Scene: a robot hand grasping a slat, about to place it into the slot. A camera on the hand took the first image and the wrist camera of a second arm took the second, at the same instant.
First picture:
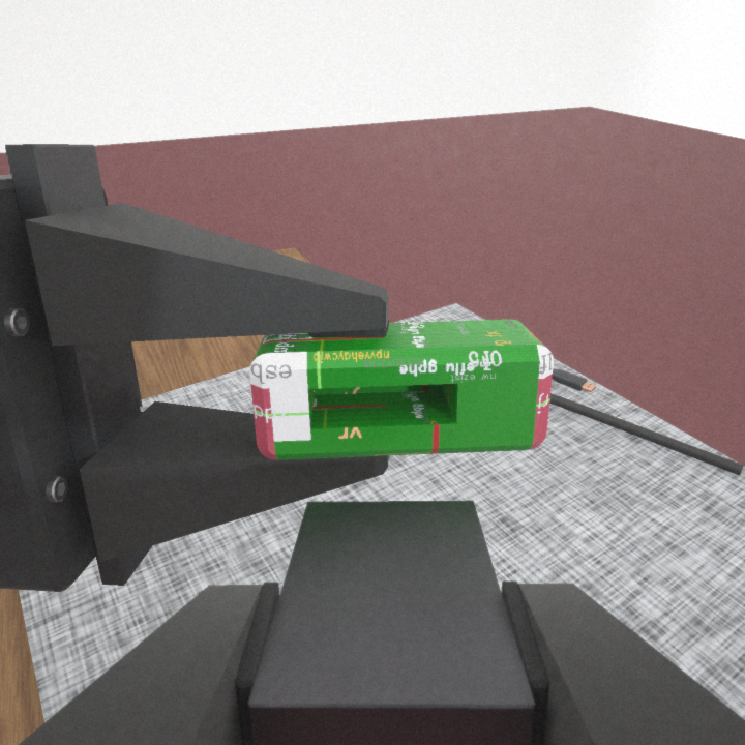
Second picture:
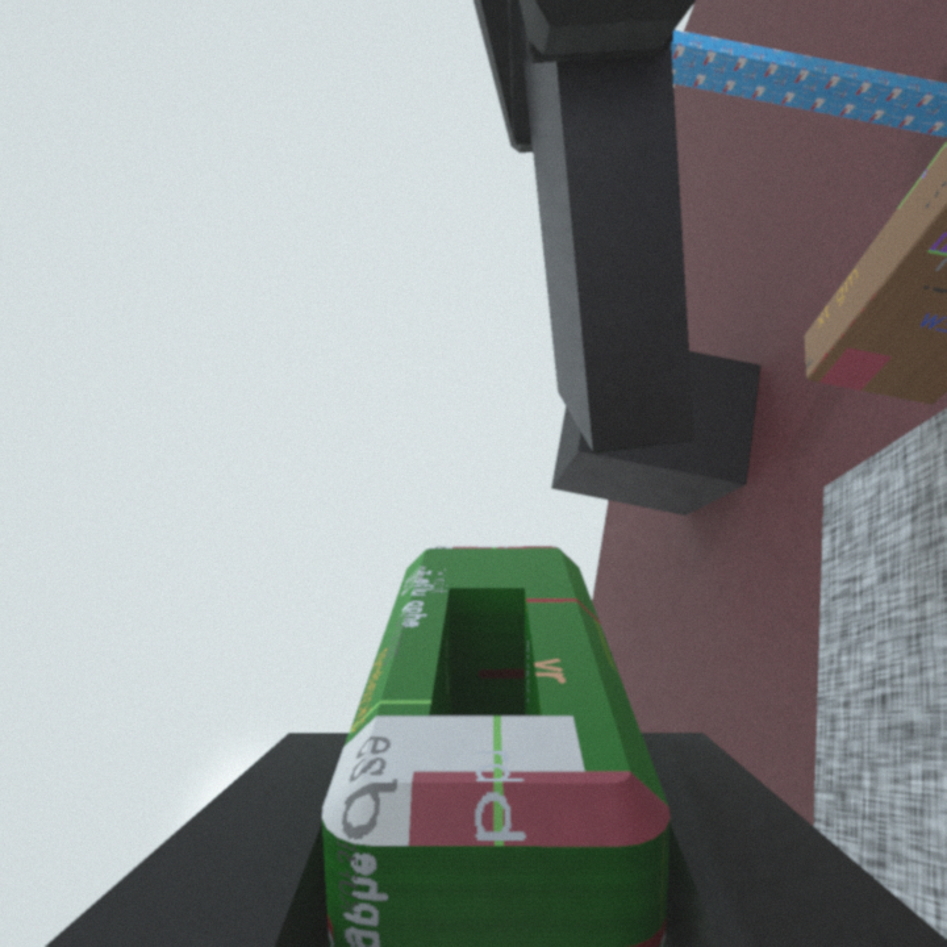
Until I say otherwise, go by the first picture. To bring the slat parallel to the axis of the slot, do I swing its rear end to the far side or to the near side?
Far side

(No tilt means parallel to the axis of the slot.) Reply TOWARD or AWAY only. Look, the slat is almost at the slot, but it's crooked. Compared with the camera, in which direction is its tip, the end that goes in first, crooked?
AWAY

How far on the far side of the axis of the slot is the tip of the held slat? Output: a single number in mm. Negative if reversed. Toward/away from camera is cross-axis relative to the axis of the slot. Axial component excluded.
+11

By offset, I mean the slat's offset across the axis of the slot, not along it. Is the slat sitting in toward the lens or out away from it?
out

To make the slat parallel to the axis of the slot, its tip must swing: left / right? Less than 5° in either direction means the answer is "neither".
neither

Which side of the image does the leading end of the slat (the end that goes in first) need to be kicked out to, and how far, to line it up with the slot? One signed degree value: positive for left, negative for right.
3°
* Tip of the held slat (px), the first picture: [390, 520]
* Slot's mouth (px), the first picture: [383, 406]
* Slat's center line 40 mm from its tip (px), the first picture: [391, 731]
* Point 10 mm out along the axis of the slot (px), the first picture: [387, 431]
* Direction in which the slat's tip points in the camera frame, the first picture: [0.03, -0.24, 0.97]
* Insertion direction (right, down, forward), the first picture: [-0.04, -0.35, 0.94]
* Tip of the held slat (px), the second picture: [612, 413]
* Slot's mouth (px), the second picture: [486, 639]
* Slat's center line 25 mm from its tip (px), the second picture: [584, 82]
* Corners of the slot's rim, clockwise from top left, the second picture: [449, 588], [524, 587], [541, 716], [428, 716]
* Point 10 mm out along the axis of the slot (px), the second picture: [485, 529]
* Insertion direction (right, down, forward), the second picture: [0.01, 0.98, 0.19]
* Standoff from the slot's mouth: 20 mm
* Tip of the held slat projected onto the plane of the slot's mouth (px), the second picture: [607, 640]
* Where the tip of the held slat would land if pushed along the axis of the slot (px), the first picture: [382, 458]

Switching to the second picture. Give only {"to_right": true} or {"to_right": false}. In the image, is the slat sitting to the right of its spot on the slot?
{"to_right": true}
